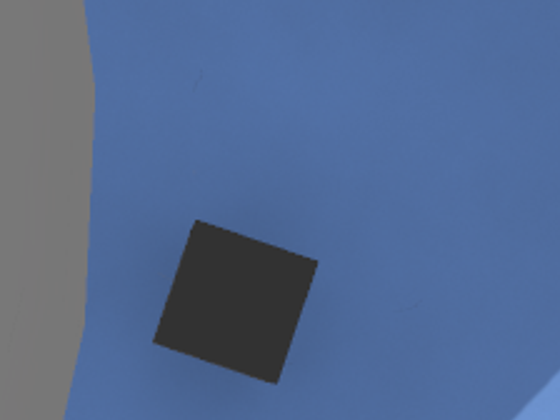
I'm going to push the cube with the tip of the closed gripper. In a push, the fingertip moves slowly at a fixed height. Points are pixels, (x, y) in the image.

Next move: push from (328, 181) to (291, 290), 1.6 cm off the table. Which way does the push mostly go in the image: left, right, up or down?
down

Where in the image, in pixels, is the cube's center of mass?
(232, 303)

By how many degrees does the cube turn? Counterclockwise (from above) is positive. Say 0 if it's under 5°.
-38
